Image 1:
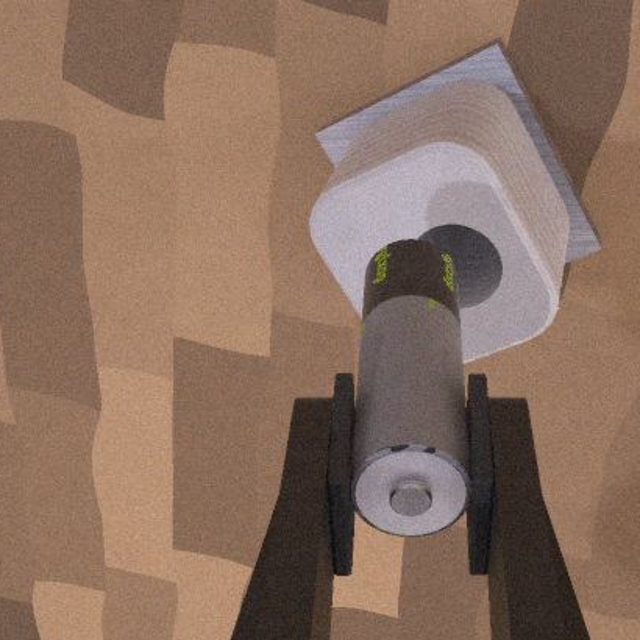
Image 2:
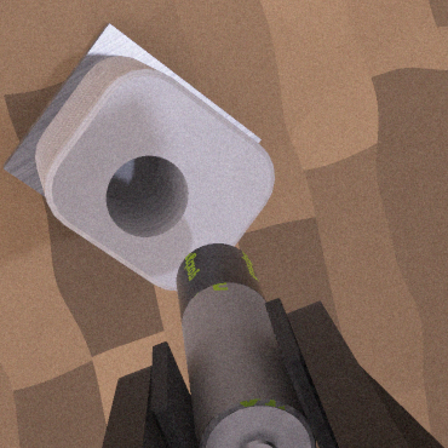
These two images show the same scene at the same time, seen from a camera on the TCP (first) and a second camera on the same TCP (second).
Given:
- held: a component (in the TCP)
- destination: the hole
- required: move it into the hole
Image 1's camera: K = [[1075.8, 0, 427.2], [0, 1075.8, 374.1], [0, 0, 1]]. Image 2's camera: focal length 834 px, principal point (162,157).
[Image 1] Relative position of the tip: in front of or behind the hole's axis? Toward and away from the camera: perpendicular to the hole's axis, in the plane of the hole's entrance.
In front
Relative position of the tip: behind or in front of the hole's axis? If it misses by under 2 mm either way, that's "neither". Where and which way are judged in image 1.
In front
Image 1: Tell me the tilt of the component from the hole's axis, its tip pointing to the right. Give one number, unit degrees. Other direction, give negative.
-10
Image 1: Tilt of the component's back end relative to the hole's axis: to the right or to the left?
Right
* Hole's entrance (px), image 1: (455,267)
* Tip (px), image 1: (411,279)
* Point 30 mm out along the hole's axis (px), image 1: (426,360)
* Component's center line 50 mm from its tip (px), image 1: (410,494)
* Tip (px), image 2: (216,279)
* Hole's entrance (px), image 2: (147,196)
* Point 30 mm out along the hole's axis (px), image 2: (181,240)
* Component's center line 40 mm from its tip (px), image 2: (246,406)
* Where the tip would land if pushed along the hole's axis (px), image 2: (183,238)
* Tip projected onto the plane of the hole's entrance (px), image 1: (437,207)
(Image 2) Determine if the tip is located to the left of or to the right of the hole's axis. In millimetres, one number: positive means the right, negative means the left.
7.5
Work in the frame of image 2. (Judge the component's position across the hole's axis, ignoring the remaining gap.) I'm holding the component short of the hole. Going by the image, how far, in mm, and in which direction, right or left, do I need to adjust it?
7.5 mm, left
